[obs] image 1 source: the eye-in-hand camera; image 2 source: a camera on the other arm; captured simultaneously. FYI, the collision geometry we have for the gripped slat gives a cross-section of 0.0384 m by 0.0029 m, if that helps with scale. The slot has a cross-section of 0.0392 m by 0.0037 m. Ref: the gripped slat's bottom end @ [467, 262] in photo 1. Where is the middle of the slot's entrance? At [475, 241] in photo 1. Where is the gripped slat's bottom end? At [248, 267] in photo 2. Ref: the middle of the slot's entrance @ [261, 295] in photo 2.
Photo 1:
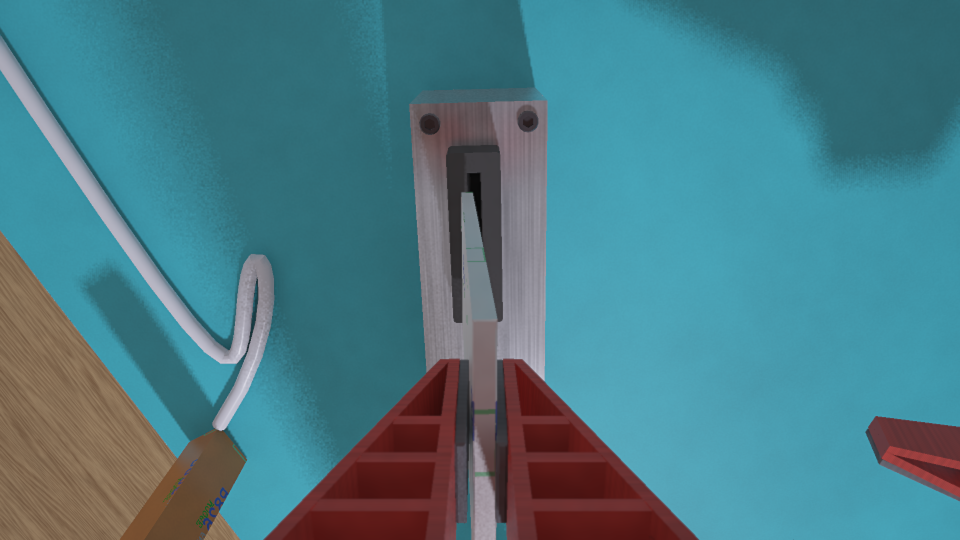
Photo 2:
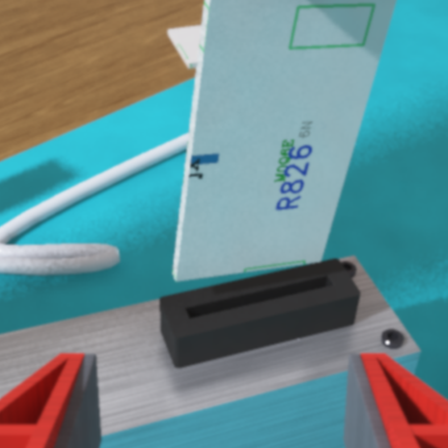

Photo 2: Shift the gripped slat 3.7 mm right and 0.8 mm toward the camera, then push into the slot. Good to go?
No. Tilt the gripped slat's tail end 5° left, pivoting on its tip. Then make that move, and slide it straight in.
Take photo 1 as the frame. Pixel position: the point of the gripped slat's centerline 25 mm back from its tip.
[469, 290]
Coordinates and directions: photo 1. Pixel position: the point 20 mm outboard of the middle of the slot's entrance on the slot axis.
[475, 266]
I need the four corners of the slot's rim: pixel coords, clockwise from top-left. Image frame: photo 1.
[466, 173], [480, 172], [484, 305], [471, 305]
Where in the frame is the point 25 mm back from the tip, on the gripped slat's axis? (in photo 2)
[264, 189]
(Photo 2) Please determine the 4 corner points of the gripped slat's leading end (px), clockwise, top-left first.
[172, 273], [316, 254], [320, 262], [175, 282]
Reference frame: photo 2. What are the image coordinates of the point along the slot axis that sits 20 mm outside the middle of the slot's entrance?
[266, 236]
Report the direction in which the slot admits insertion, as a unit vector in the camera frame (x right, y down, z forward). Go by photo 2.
[-0.03, 0.75, 0.66]
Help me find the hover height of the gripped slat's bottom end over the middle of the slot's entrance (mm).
8.6
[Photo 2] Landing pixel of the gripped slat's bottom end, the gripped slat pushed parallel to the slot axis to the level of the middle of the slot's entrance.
[246, 292]
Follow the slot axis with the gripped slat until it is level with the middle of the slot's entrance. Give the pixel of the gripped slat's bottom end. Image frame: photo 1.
[468, 252]
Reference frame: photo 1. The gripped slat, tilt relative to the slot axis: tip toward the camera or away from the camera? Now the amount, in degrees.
5° away
